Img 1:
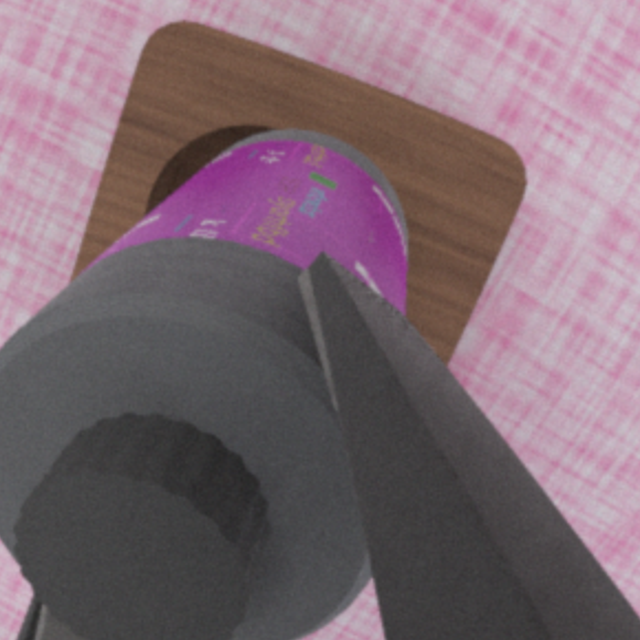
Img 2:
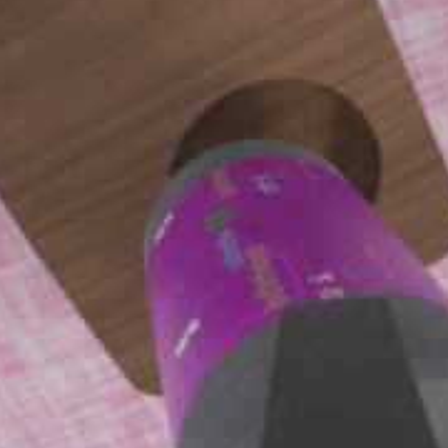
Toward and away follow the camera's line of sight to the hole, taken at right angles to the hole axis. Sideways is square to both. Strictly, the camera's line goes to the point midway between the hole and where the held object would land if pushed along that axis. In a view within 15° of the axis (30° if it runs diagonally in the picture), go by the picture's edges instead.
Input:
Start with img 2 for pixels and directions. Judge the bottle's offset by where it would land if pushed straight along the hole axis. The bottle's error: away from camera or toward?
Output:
Away from the camera.
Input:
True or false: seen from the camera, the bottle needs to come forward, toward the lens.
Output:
True
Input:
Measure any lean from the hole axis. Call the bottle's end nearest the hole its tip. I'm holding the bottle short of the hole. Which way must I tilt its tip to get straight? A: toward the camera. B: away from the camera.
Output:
A
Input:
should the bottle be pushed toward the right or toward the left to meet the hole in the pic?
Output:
toward the right
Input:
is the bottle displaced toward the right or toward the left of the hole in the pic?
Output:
toward the left
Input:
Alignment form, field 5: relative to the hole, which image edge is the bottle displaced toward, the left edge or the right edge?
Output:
Left edge
